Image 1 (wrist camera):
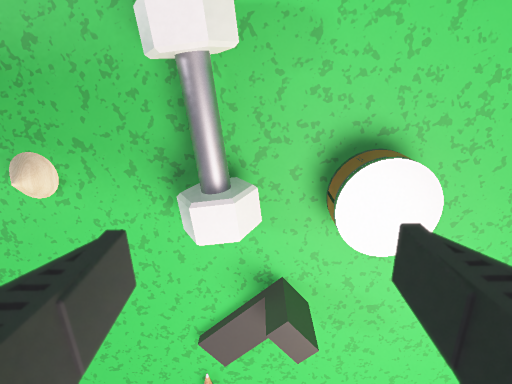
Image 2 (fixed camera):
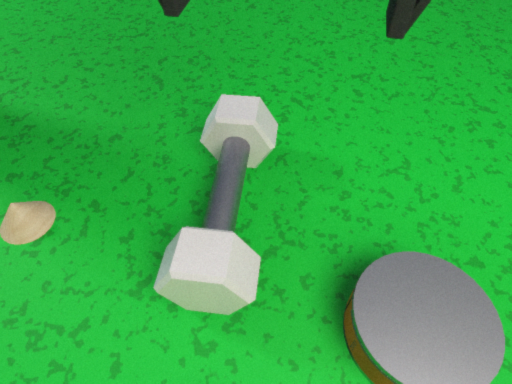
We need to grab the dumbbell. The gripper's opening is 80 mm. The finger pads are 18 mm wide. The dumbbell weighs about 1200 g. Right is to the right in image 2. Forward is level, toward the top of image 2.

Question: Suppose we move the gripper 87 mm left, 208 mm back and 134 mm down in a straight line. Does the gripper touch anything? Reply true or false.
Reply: false
